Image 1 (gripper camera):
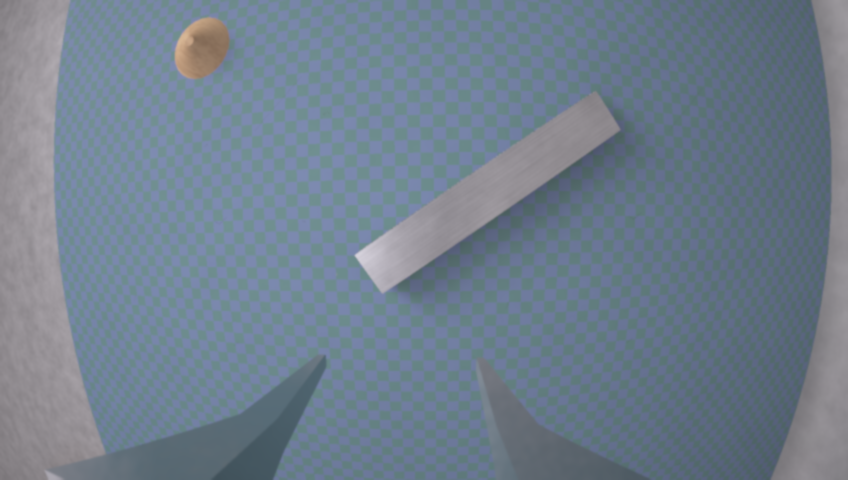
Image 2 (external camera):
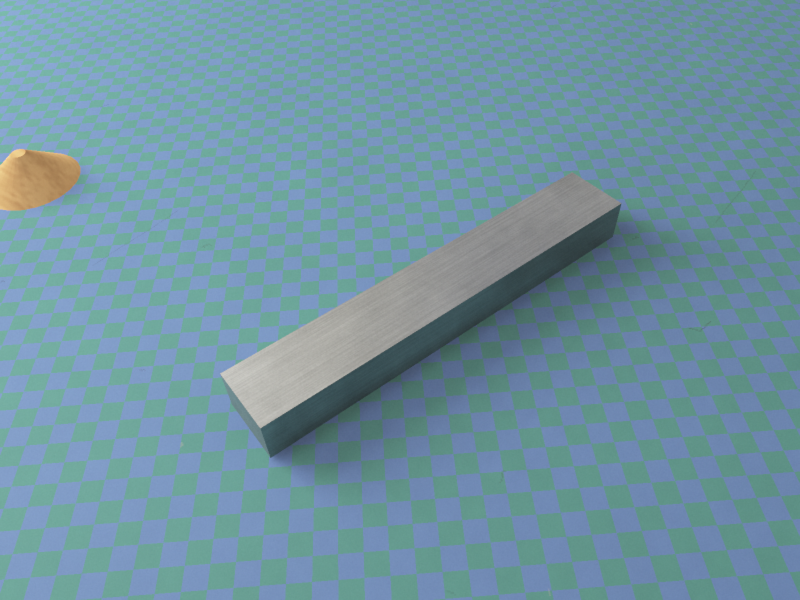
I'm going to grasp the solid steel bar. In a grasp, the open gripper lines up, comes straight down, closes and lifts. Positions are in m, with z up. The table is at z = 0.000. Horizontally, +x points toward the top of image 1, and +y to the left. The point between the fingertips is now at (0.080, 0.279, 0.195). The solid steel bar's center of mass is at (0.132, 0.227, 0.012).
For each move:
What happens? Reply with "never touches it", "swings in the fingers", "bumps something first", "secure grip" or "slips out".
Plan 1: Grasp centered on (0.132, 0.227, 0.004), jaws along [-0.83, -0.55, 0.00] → secure grip
